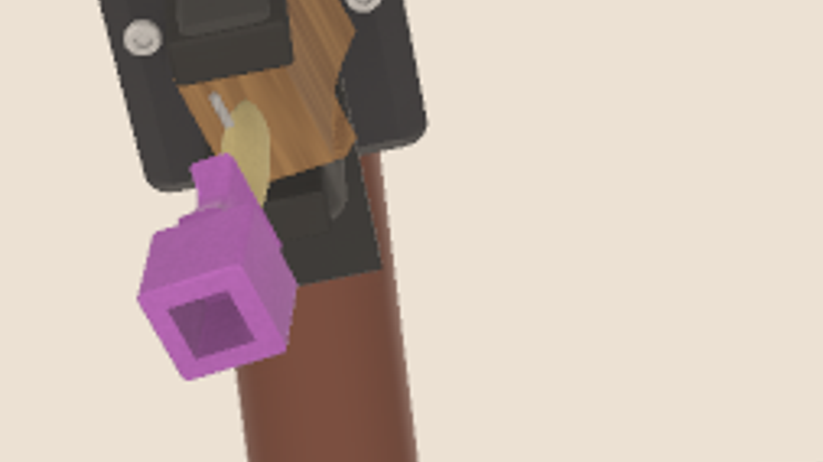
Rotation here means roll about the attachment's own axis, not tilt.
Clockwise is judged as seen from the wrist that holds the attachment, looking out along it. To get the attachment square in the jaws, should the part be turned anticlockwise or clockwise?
anticlockwise
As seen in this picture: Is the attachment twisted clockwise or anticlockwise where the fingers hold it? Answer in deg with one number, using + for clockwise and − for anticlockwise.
-14
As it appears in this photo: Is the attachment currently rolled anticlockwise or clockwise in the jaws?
anticlockwise
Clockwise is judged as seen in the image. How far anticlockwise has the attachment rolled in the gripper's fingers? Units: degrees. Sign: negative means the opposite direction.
14
